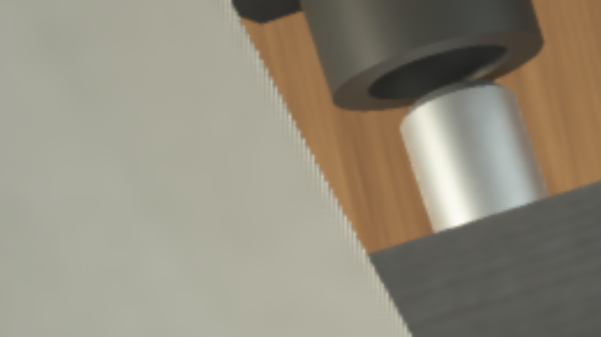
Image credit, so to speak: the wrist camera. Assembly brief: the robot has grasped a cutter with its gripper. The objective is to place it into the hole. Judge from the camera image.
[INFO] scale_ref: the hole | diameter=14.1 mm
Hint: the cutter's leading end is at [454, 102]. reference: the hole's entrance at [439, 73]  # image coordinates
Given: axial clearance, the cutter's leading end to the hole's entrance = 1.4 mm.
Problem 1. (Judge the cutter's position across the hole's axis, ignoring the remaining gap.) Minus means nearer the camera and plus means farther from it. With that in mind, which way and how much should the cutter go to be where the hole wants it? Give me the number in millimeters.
-6.9 mm

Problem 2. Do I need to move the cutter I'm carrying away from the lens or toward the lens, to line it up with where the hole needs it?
I need to move it toward the lens.

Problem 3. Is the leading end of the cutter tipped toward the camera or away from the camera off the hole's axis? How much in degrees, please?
7 degrees away

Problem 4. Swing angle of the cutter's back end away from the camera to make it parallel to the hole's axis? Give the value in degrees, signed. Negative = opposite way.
+7

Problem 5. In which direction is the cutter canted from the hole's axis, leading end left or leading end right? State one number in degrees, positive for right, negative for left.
-1

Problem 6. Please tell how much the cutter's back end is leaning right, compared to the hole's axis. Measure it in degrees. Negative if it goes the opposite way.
+1

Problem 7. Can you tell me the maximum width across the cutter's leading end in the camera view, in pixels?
96

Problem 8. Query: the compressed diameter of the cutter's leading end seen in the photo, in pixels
34

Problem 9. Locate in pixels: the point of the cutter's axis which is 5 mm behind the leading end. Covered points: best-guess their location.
[470, 149]

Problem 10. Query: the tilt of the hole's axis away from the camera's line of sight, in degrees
76

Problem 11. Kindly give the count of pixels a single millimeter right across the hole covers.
10.6

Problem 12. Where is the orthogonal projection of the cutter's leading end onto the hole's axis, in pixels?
[444, 88]

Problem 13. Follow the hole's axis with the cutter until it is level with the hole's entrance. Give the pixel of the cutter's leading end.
[450, 88]
